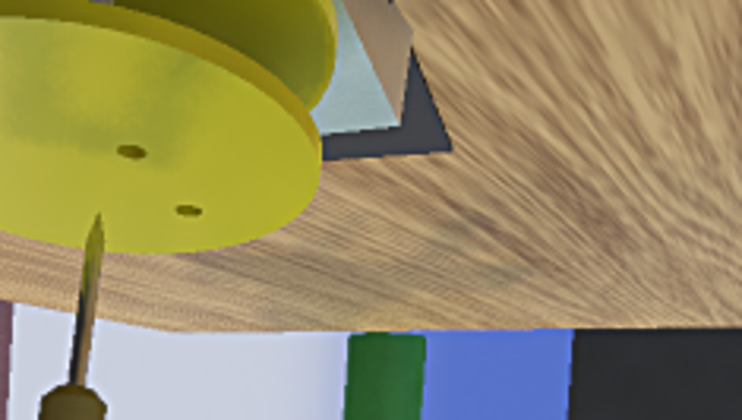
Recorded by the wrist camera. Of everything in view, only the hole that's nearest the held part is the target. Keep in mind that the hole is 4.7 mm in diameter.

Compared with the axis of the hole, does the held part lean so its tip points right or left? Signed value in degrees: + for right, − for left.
-2.2
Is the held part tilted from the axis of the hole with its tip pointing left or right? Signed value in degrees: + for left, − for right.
2.2
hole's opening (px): (131, 151)
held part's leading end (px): (99, 213)
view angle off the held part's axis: 66.5°
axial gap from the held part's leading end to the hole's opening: 11 mm
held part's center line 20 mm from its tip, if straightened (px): (77, 340)
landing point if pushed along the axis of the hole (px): (111, 146)
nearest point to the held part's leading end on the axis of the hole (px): (120, 219)
